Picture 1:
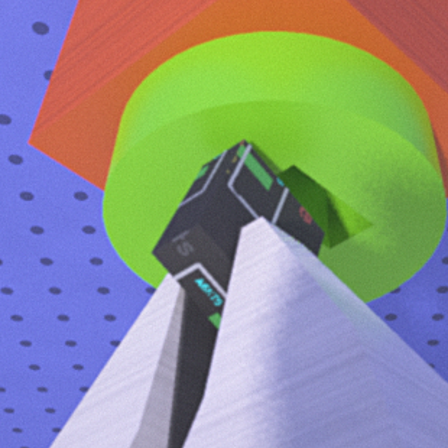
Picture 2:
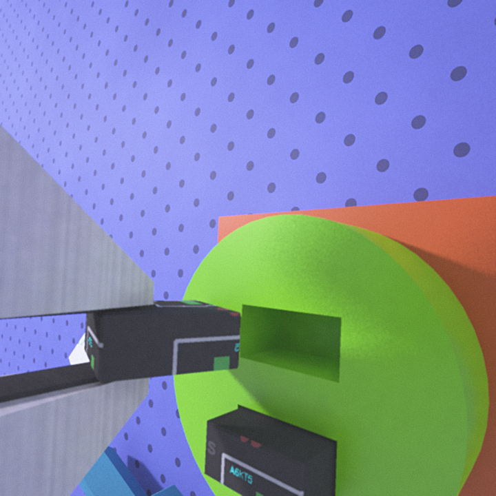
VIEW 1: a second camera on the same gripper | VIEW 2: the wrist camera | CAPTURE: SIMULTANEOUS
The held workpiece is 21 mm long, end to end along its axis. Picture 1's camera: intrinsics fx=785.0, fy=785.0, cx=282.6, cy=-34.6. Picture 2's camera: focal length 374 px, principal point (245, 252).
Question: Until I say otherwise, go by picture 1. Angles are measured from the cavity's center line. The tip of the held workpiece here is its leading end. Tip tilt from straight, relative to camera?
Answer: 16° away from the camera.

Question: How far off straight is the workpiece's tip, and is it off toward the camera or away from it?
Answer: 16°, away from the camera

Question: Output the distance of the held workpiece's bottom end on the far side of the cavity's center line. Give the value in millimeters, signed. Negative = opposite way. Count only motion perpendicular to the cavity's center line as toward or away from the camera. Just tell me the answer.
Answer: -8.8

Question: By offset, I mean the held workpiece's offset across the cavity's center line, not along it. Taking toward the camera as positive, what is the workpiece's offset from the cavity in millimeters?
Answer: 8.8 mm

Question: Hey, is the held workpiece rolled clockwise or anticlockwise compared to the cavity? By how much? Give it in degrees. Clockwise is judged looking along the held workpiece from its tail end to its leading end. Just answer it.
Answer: 0°

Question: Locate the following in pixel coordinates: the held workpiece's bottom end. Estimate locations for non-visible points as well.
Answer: (264, 197)

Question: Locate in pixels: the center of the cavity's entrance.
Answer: (312, 208)

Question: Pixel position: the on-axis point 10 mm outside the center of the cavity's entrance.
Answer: (314, 264)

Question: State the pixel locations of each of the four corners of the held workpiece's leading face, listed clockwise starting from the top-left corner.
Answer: (203, 163), (245, 137), (325, 231), (282, 255)

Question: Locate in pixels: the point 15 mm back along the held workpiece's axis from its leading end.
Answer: (234, 265)

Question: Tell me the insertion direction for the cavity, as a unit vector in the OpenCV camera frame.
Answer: [0.00, -0.57, 0.82]

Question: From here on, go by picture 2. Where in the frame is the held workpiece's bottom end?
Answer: (216, 329)

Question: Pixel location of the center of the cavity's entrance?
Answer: (285, 339)

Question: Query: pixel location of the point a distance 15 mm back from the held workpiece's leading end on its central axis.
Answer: (129, 334)

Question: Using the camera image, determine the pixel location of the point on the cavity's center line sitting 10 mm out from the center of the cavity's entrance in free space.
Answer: (246, 347)

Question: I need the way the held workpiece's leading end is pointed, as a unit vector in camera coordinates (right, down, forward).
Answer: [0.88, 0.05, 0.47]

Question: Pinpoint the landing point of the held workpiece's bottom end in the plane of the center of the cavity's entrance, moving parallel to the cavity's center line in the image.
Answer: (234, 327)

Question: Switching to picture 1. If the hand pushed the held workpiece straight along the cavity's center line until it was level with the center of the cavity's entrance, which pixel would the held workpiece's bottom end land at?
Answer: (265, 172)
